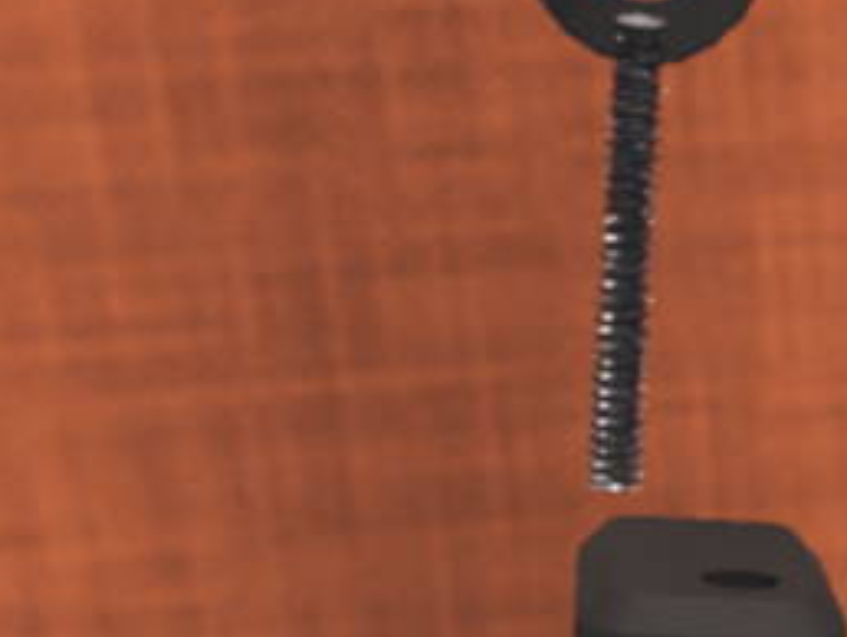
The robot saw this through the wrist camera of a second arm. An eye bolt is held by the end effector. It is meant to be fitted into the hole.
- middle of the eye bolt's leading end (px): (612, 487)
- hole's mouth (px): (740, 579)
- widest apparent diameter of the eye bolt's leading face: 57 px
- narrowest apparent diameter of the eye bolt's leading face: 11 px
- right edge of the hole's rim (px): (780, 582)
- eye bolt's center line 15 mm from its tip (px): (627, 241)
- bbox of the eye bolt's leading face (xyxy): [584, 482, 641, 493]
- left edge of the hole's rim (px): (700, 577)
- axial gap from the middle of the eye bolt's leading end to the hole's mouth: 0.0007 m
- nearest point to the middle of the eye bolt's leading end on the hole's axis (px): (741, 566)
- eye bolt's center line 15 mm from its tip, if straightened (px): (620, 241)
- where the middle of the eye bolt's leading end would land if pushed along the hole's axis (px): (612, 499)
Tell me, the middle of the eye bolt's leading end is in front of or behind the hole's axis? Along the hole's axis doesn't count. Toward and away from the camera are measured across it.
behind
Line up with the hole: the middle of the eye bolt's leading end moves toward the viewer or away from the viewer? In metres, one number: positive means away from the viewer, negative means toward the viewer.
-0.0200
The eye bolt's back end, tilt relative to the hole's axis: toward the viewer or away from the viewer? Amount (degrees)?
1 degree away
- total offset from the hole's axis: 0.0215 m
